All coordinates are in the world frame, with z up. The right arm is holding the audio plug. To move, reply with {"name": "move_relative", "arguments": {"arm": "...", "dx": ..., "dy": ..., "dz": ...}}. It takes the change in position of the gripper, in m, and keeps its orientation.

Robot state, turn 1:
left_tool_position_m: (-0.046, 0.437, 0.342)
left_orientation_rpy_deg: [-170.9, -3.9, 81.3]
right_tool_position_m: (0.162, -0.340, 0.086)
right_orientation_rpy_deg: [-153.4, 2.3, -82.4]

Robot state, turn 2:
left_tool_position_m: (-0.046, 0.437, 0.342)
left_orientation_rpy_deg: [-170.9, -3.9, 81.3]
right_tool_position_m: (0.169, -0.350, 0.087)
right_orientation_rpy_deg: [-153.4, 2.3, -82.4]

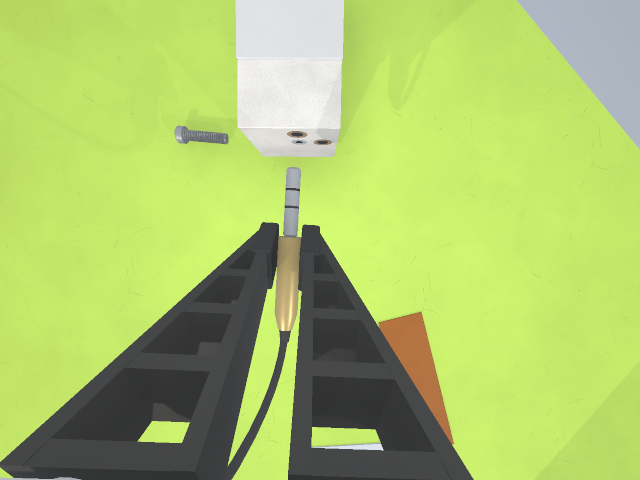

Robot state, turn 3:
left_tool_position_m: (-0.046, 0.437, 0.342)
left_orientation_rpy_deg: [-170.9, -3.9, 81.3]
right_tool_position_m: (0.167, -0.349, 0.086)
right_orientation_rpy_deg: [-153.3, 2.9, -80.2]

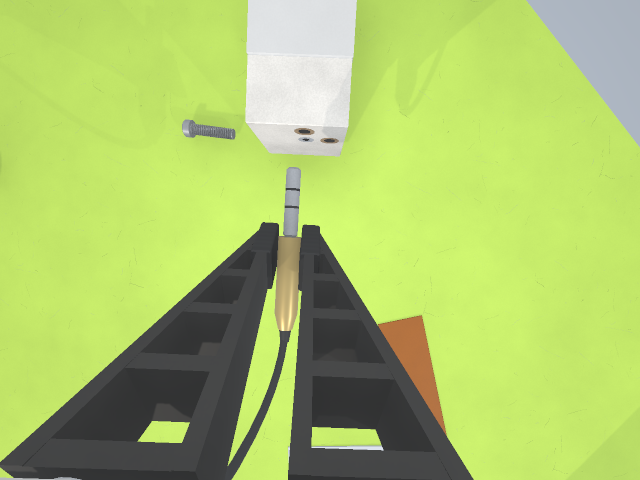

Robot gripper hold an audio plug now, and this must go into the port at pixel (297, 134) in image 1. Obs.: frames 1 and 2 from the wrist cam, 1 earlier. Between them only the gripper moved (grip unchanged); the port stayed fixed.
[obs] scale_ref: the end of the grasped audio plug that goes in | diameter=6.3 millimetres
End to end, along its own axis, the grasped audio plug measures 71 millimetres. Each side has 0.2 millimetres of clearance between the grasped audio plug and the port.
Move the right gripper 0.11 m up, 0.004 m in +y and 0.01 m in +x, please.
{"name": "move_relative", "arguments": {"arm": "right", "dx": 0.010, "dy": 0.004, "dz": 0.110}}
